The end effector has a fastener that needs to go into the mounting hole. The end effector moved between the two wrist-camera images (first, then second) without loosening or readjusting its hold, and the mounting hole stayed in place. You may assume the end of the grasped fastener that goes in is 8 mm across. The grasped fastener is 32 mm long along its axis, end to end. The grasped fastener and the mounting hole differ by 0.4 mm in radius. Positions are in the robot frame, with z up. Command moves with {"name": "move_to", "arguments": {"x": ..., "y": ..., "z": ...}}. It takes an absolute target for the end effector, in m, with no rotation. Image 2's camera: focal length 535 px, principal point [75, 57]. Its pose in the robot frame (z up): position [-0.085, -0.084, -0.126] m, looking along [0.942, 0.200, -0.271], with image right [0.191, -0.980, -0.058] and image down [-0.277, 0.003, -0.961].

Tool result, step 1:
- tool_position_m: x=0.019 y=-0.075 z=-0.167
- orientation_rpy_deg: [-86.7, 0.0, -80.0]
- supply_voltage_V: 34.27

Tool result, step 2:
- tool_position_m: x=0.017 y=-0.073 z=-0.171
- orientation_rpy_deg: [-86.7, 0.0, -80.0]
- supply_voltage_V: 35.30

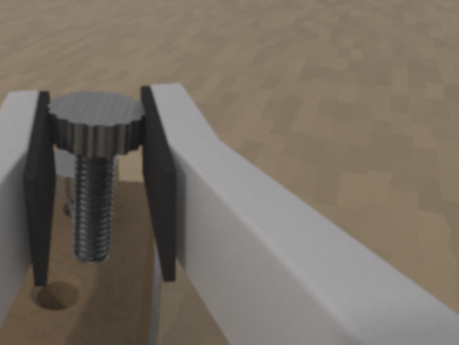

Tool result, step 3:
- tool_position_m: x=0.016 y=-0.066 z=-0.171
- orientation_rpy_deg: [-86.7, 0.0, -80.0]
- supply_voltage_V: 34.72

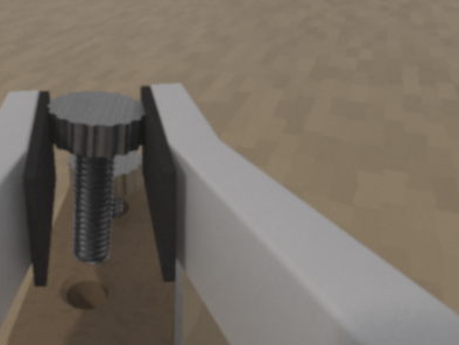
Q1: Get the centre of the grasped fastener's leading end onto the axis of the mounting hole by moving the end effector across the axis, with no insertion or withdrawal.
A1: {"name": "move_to", "arguments": {"x": 0.015, "y": -0.065, "z": -0.171}}
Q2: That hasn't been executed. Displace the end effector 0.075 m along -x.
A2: {"name": "move_to", "arguments": {"x": -0.059, "y": -0.066, "z": -0.171}}
